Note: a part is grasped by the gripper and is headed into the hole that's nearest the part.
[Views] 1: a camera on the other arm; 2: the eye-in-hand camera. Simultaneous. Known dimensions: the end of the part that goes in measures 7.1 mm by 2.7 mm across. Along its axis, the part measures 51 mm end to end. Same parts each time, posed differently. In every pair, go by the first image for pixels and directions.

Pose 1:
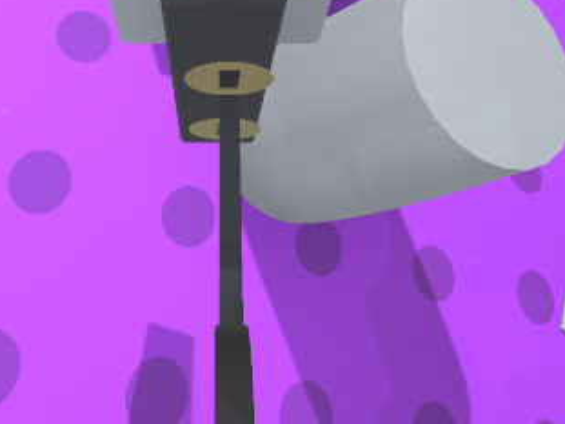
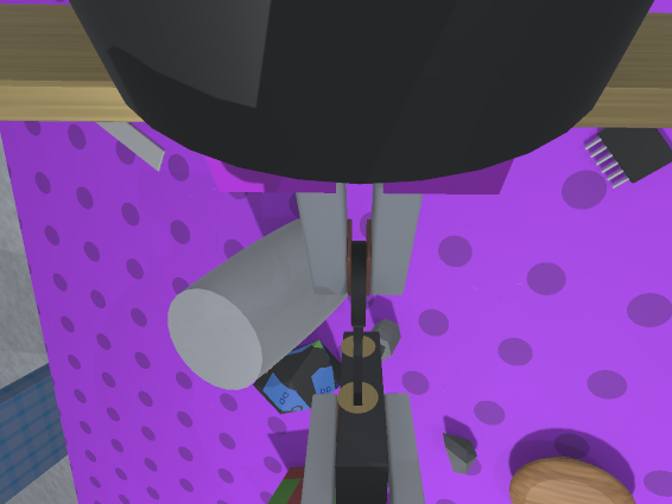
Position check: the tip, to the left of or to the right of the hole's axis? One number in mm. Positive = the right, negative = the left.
0.0
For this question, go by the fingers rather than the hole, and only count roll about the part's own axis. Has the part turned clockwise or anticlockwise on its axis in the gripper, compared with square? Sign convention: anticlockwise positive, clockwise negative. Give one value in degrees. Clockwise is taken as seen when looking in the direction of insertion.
0.0
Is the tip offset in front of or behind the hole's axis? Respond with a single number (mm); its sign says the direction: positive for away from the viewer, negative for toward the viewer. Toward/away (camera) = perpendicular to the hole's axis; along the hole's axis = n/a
0.0

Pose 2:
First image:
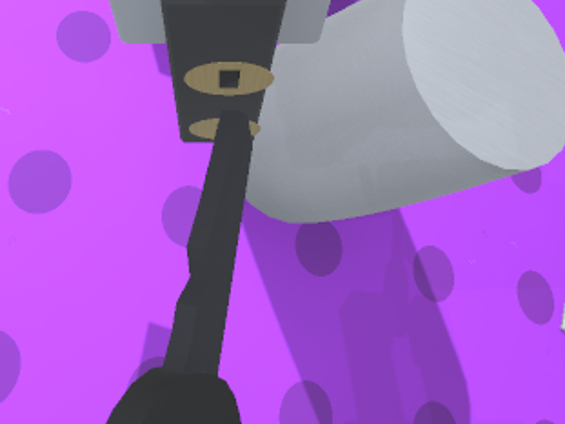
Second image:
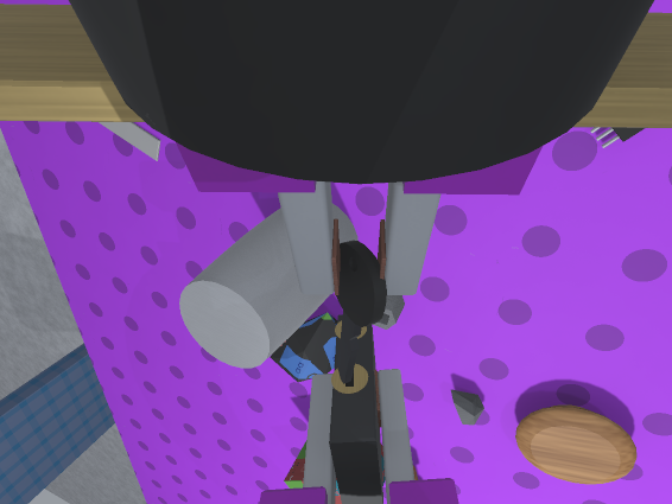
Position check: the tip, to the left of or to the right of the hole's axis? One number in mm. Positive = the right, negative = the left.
0.7
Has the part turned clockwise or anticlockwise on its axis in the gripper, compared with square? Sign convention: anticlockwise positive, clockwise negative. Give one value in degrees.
31.4
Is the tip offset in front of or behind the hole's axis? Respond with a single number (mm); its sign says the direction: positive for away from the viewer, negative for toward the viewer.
-6.9

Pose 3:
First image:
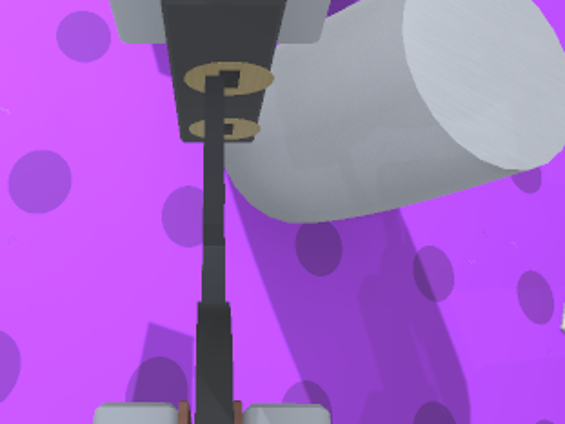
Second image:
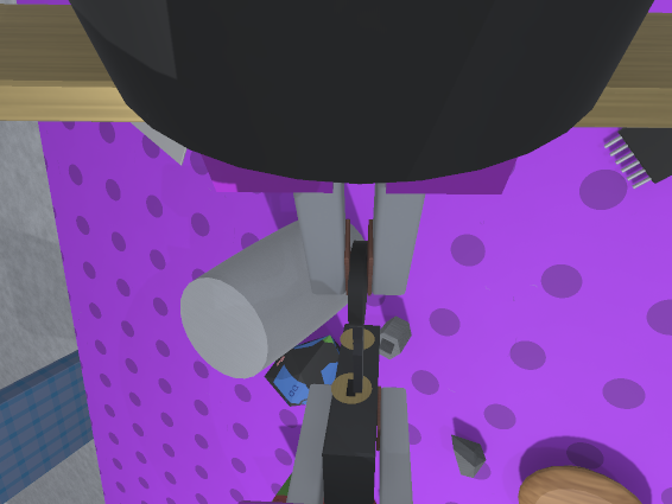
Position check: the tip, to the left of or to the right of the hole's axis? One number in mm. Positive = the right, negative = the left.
-2.1
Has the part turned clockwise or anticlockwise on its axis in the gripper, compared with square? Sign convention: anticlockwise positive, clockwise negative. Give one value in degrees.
-4.6
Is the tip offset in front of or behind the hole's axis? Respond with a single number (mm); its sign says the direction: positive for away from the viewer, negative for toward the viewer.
-1.4

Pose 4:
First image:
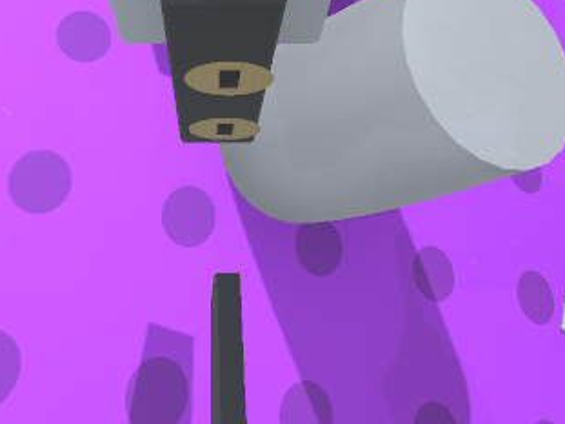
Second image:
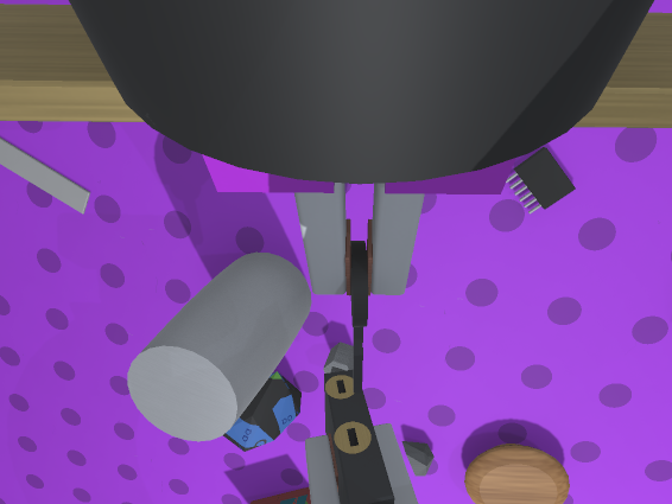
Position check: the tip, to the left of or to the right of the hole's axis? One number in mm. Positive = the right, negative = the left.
-0.4
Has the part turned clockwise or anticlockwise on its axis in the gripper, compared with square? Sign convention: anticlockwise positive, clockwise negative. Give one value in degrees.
2.9
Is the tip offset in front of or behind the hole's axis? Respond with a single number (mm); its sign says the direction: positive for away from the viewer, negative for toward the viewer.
-4.1
